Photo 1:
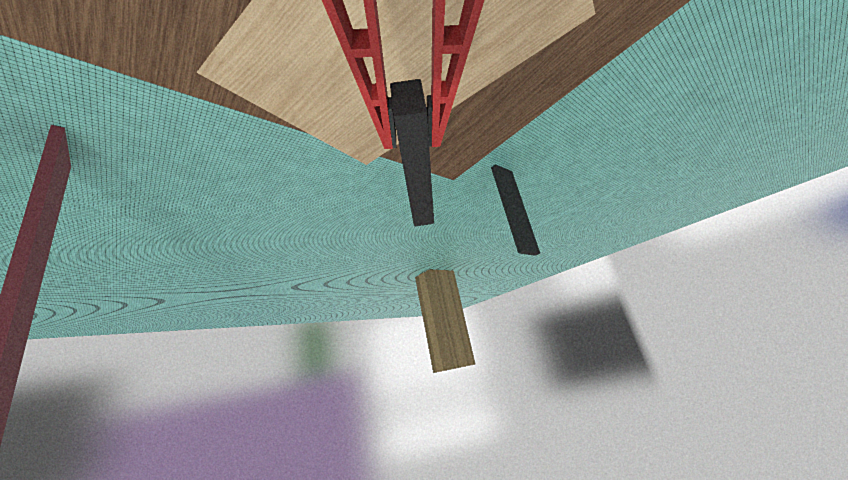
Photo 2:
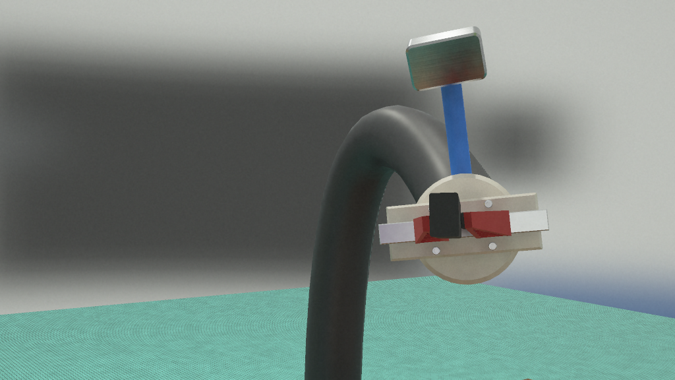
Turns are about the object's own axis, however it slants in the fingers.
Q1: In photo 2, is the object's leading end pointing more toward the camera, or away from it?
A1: toward

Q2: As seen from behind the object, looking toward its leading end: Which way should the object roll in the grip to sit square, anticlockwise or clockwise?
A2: clockwise
